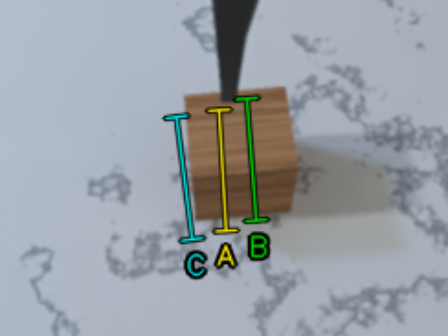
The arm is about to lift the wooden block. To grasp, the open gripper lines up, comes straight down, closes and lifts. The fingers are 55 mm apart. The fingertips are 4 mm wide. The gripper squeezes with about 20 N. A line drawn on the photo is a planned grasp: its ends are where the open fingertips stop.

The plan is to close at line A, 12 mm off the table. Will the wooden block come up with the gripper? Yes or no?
Yes
